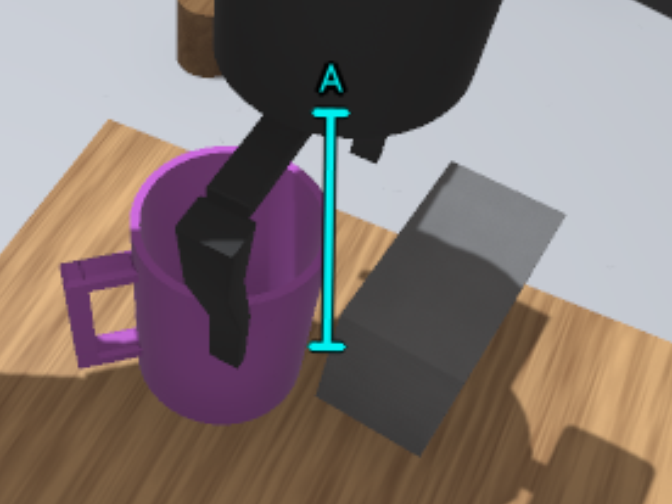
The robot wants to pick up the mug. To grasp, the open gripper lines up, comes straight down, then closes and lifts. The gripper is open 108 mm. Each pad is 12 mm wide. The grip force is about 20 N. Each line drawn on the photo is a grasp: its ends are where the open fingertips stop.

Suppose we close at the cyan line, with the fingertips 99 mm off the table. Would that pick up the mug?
No.
